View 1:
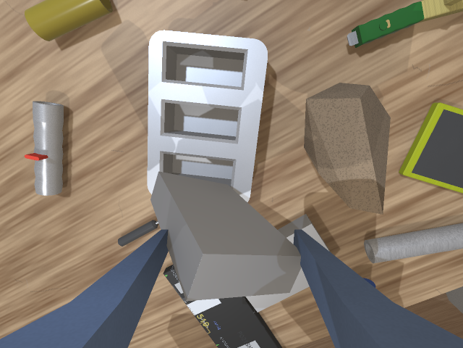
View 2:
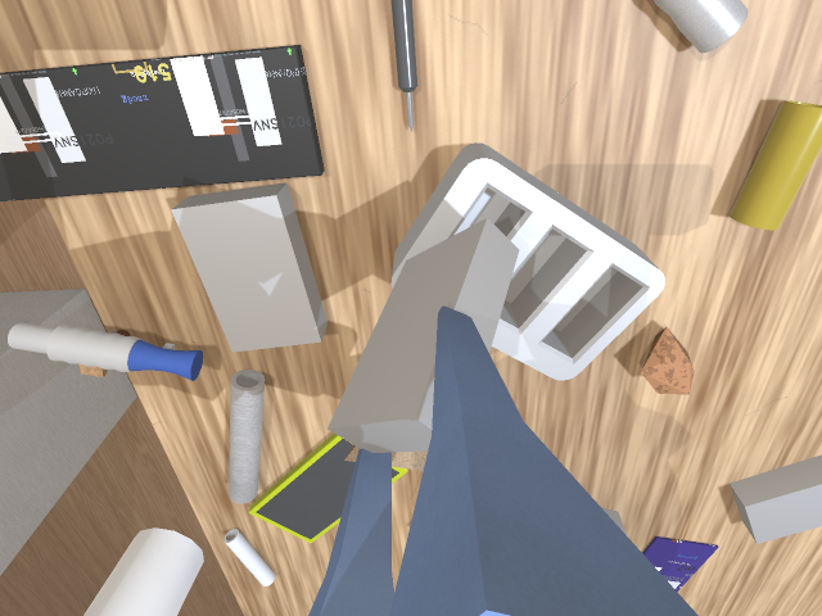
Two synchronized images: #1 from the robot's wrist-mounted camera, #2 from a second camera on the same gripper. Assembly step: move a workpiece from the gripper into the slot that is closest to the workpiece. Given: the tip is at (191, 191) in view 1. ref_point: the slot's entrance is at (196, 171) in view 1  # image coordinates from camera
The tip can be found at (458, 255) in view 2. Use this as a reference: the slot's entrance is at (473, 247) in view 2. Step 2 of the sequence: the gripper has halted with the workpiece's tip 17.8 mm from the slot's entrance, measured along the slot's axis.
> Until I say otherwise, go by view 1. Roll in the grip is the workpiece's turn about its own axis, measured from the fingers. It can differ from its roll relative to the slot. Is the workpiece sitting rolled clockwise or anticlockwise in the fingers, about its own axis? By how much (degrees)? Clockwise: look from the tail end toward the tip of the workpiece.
Clockwise, 21 degrees

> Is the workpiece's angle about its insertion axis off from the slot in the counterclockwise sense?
No.

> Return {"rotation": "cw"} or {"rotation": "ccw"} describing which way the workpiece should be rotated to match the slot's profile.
{"rotation": "ccw"}

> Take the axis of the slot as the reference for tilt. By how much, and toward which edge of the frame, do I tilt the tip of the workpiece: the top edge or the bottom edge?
7° toward the bottom edge

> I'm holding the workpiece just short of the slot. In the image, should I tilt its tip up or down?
Down

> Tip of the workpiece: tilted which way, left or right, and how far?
29° to the left

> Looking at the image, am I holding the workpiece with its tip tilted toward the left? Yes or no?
Yes

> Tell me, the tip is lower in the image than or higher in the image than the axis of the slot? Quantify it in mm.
Lower, 9.1 mm
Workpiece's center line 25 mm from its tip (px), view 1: (204, 209)
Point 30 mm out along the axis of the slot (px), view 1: (187, 184)
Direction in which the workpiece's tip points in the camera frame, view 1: [-0.43, -0.34, 0.84]
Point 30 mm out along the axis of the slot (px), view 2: (480, 278)
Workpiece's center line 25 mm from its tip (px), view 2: (440, 302)
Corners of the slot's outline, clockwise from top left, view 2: (488, 188), (526, 213), (460, 298), (424, 278)
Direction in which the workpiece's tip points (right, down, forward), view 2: [0.32, -0.77, 0.55]
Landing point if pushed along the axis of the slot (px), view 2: (456, 238)
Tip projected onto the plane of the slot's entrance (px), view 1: (196, 183)

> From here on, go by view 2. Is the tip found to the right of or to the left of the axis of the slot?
Left

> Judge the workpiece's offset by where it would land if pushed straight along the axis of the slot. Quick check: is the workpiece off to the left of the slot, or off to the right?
It's off to the left.
